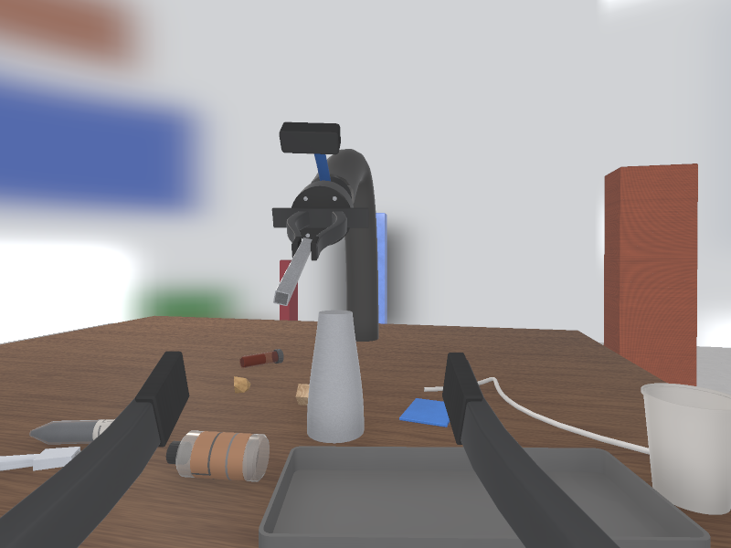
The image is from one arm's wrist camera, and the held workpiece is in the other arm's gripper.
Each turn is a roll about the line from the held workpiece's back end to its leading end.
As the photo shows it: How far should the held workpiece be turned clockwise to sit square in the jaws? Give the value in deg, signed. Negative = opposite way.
-14
